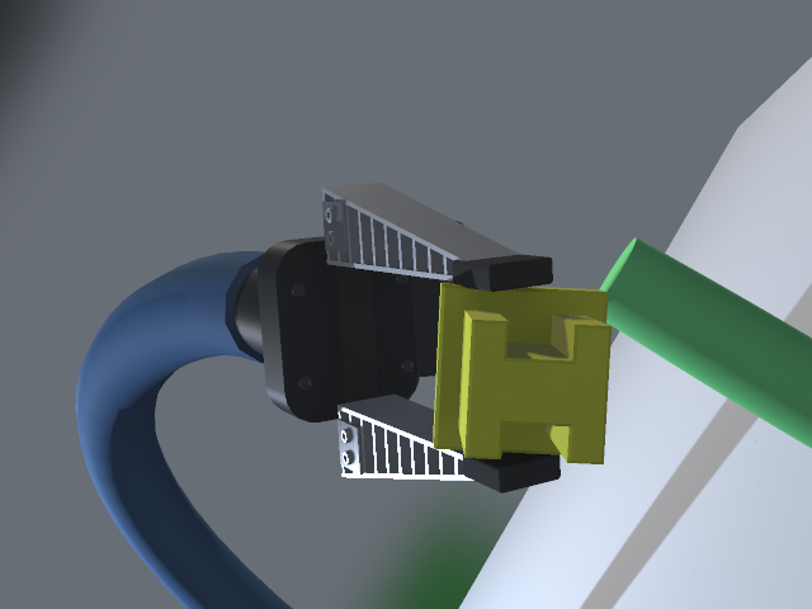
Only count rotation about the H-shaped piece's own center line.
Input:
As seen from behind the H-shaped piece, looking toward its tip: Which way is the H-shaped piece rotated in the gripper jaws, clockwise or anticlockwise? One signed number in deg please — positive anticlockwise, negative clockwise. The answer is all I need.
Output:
6.0

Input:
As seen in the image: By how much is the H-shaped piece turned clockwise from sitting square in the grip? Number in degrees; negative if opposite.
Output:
6.0

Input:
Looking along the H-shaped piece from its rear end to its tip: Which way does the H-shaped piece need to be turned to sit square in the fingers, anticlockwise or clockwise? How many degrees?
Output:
6.0° clockwise

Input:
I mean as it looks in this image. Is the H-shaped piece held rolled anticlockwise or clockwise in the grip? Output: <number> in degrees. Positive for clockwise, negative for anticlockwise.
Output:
6.0
